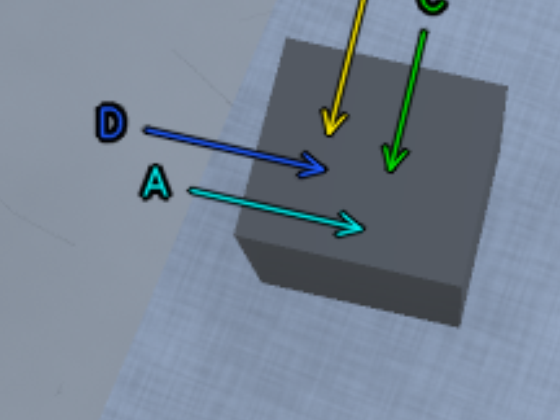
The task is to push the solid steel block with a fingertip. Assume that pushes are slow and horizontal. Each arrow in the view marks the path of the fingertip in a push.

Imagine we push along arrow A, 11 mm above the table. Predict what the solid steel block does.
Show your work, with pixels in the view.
The push goes from (191, 190) to (360, 228).
In the view, it goes mostly right.
The center of mass is at (377, 190). Projected to the push's height, it's at (380, 209).
The push's line passes below the center of mass.
Pushing right, below the center of mass, turns it counterclockwise.
Answer: It slides, and turns counterclockwise by about 10° (seen from above).
